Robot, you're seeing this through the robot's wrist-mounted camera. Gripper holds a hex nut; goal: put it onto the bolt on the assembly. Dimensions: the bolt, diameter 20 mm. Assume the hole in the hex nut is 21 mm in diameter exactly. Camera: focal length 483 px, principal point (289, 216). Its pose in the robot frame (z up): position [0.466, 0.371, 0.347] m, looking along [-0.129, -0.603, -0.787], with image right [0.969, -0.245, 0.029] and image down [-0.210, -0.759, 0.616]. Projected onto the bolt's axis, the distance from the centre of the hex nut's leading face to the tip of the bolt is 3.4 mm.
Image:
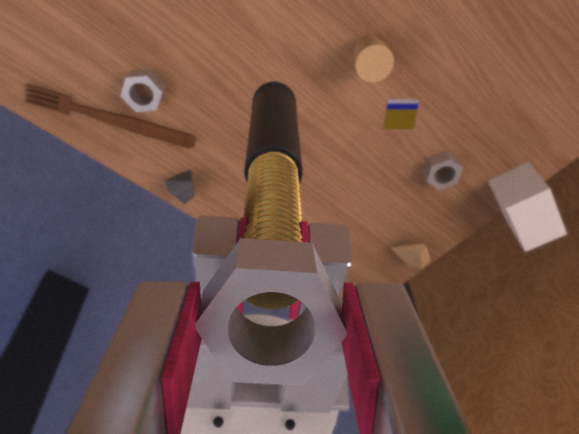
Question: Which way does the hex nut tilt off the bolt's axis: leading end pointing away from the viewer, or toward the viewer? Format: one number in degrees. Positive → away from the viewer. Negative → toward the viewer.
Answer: 11

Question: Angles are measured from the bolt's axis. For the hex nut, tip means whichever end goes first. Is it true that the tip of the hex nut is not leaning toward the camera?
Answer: Yes

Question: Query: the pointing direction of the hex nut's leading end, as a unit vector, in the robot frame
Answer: [-0.07, -0.27, -0.96]

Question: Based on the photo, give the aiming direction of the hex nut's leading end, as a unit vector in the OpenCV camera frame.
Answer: [-0.03, -0.37, 0.93]

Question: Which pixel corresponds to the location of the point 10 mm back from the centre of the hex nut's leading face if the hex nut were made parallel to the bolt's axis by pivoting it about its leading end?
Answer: (271, 319)

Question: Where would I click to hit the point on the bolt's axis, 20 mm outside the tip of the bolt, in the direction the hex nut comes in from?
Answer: (271, 339)

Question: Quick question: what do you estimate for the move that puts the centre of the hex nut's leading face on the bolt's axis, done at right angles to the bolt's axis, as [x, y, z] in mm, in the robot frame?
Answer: [0.0, 0.0, 0.0]

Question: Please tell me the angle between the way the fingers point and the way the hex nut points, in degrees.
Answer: 2

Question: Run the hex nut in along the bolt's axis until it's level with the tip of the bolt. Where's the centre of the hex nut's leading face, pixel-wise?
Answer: (272, 285)

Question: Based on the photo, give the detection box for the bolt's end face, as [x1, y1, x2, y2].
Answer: [239, 259, 304, 309]

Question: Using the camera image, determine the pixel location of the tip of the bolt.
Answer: (272, 285)

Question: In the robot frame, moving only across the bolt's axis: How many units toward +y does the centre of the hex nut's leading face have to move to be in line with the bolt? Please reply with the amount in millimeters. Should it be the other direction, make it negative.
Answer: 0

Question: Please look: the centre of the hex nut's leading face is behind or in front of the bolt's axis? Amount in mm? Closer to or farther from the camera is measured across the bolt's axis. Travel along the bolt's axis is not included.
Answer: 0 mm

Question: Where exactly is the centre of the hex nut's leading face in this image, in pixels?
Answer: (272, 293)
